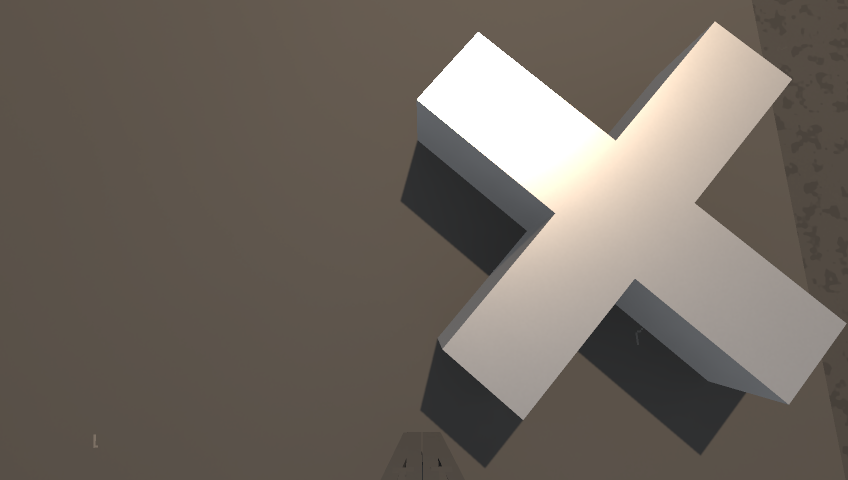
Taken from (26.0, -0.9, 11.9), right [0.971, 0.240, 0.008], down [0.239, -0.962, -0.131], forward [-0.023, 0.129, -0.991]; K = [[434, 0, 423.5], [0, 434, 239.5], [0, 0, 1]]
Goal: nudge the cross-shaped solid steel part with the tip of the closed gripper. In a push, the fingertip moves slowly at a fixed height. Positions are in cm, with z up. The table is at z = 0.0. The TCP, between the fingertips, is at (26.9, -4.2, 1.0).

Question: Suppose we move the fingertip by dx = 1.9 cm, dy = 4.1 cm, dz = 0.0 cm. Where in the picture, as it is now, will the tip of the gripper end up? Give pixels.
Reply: (537, 295)

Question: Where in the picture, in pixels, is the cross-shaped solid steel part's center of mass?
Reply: (601, 218)

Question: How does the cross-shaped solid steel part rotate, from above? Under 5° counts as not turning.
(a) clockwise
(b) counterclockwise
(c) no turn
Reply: c
